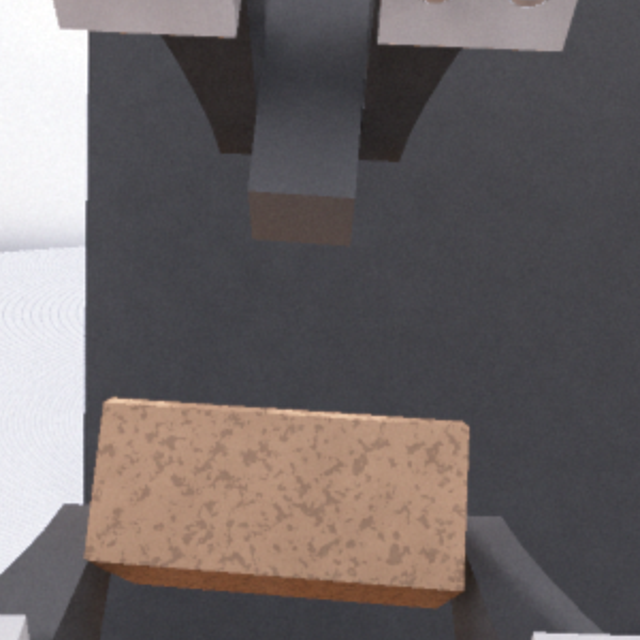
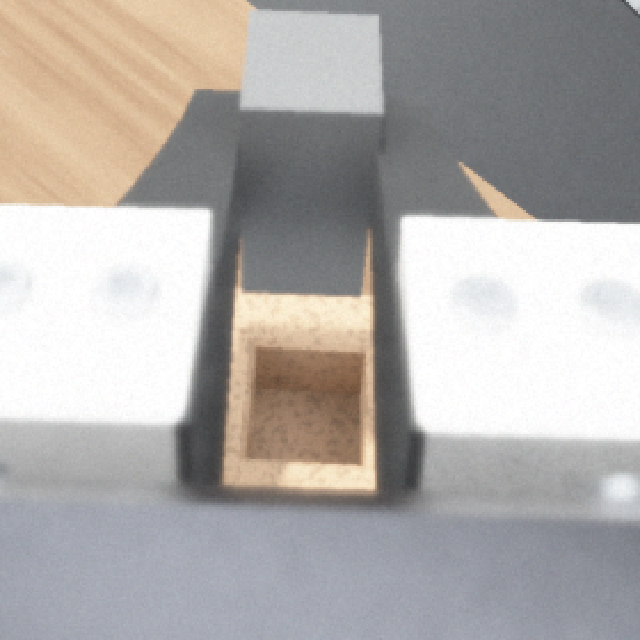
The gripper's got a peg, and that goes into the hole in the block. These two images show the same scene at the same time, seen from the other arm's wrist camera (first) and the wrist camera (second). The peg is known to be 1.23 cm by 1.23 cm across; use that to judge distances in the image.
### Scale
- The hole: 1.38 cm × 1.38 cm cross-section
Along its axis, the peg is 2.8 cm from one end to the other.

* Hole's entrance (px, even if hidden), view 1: (293, 435)
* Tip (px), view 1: (301, 219)
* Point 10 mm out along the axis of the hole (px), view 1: (300, 347)
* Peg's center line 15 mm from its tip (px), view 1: (311, 111)
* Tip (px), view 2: (302, 244)
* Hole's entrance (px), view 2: (307, 401)
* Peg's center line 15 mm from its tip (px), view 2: (307, 153)
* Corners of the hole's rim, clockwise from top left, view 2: (255, 343), (366, 350), (364, 463), (245, 456)
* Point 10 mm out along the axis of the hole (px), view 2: (309, 362)
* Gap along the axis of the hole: 27 mm
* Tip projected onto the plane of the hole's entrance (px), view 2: (298, 365)
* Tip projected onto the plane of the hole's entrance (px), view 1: (283, 443)

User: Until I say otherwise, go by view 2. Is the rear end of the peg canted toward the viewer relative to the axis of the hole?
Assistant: No

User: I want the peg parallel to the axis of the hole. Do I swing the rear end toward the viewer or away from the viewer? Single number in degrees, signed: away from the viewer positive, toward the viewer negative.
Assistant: -4

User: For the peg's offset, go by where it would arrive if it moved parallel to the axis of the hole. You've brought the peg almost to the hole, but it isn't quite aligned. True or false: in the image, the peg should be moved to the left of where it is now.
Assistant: False

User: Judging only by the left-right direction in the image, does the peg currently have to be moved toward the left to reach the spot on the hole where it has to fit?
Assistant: No

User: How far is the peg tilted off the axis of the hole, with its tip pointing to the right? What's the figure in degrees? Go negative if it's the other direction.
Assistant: 0

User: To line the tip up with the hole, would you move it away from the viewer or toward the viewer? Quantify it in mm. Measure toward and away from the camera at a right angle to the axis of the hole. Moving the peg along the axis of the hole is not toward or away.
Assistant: Toward, 4 mm

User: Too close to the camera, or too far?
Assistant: Too far.

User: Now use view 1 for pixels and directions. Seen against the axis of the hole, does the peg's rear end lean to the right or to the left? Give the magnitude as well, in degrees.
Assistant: Right, 1°

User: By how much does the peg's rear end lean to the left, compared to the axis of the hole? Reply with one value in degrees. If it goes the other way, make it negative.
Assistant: -1

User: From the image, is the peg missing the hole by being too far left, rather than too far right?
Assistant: Yes
